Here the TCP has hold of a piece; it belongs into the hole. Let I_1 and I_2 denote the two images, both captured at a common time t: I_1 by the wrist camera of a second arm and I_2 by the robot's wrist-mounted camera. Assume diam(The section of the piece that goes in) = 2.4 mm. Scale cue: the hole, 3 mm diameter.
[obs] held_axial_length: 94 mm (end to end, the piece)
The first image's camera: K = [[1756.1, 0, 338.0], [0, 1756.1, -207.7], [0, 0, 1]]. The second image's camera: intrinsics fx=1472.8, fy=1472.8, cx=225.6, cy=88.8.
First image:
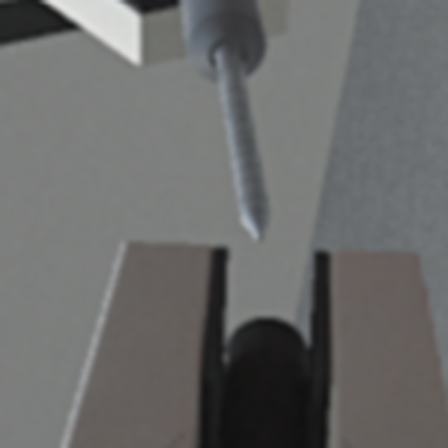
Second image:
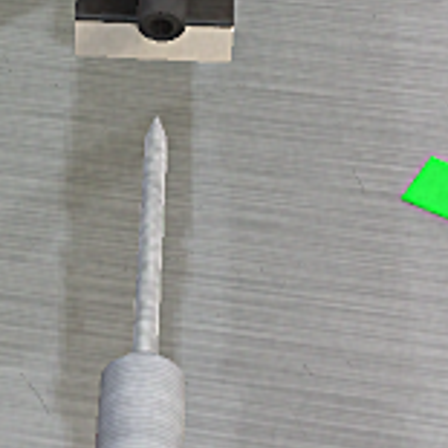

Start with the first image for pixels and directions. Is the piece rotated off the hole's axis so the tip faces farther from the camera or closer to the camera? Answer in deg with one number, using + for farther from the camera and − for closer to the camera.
0
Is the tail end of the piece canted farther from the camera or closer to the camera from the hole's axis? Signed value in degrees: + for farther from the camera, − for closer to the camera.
0
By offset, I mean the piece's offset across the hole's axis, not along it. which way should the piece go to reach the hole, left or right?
right
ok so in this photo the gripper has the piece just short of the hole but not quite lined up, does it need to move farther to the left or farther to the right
farther to the right
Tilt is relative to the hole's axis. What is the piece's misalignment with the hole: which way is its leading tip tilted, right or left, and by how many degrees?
Right, 7 degrees
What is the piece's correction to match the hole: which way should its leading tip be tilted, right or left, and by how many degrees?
Left, 7 degrees
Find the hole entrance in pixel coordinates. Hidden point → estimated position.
[267, 349]
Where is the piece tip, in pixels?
[260, 239]
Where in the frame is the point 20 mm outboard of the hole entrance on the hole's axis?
[273, 208]
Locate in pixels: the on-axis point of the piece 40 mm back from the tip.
[224, 31]
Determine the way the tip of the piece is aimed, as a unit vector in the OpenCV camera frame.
[0.13, 0.28, -0.95]
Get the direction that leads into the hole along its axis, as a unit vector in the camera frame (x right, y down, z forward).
[0.01, 0.28, -0.96]
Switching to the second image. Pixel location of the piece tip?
[157, 117]
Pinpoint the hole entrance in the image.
[161, 27]
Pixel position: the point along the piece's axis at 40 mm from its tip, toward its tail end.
[141, 412]
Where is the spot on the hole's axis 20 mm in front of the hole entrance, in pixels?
[155, 157]
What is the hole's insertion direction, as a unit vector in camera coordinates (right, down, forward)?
[0.01, -0.75, 0.67]
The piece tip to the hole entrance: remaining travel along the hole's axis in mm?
15.0 mm
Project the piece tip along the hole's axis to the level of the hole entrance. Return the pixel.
[161, 21]
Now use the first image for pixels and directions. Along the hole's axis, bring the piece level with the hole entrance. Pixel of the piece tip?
[254, 348]
